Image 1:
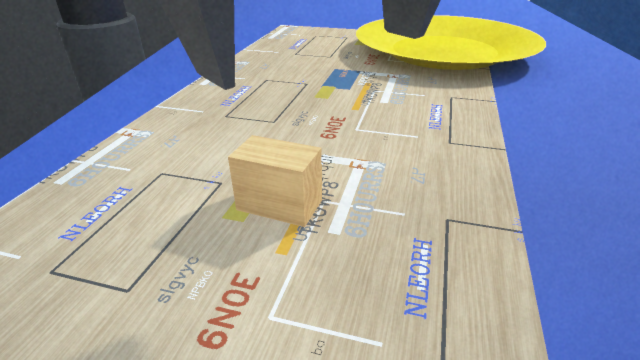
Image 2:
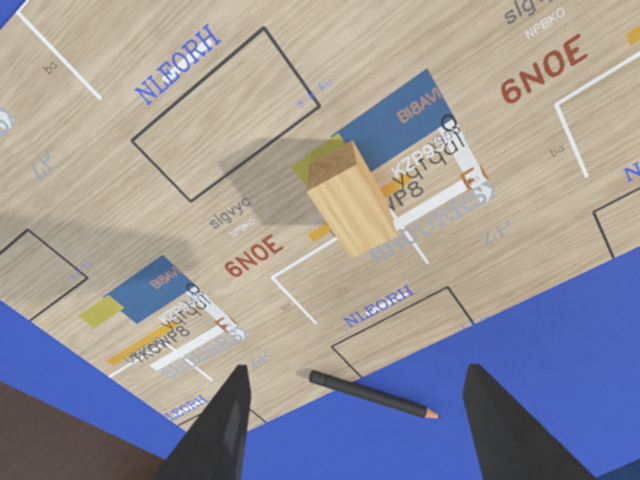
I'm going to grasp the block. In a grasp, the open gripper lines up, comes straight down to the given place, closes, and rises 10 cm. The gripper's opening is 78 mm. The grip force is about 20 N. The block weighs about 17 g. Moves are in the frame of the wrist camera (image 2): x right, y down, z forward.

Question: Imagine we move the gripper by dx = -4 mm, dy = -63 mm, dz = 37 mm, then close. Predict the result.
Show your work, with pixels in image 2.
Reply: Open fingertips: (254, 213) and (427, 211)
Their height above the table: 24 mm
Way in: clear.
The fingers overlap it by 8 mm from their tips.
Width at the pads: 34 mm
Once gripped, the pads press on it head-on.
Weight: about 17 g
Center of mass: (351, 198), 4 mm horizontally from the middle of where it's gripped
The pads can hold that.
Answer: It's held firmly, and lifts cleanly.

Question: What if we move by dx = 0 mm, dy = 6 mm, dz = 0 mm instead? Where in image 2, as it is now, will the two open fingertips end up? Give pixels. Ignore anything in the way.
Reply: (249, 397) and (465, 396)
